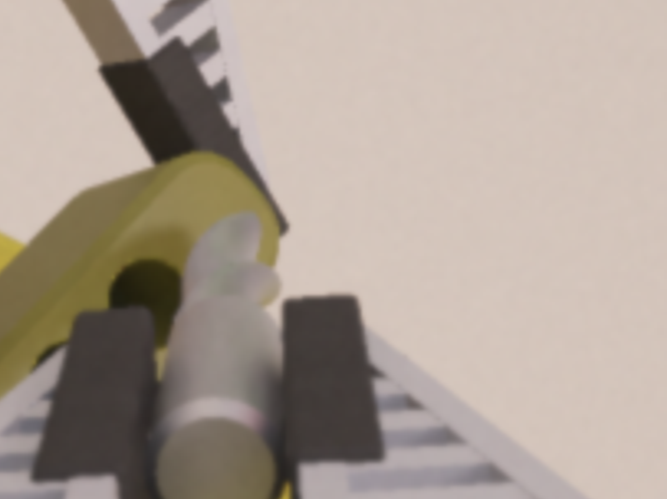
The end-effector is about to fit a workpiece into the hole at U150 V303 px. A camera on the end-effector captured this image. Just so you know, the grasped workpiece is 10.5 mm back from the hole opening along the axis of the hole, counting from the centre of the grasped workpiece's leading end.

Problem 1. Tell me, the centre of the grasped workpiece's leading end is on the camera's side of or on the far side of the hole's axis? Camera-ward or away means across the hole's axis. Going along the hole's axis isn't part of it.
far side

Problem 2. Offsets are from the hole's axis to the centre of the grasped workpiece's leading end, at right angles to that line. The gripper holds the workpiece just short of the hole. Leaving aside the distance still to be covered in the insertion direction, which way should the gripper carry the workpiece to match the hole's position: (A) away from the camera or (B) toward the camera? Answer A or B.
B

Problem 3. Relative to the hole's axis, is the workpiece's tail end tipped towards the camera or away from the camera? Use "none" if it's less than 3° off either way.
towards

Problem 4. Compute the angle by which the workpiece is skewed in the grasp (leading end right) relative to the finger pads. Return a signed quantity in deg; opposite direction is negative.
0

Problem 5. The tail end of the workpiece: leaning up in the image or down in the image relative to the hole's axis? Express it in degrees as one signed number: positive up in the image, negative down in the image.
-12

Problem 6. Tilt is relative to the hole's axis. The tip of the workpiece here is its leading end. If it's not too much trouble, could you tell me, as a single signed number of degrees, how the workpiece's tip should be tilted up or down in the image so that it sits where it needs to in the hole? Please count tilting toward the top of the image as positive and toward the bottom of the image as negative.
-12°
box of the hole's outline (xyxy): [109, 258, 191, 349]
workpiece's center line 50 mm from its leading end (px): [225, 355]
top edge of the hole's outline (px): [142, 259]
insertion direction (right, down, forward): [-0.45, 0.09, 0.89]
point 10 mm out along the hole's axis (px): [183, 298]
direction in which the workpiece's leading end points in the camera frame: [0.03, -0.21, 0.98]
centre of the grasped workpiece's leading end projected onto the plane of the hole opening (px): [199, 260]
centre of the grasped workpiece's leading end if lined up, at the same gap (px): [184, 298]
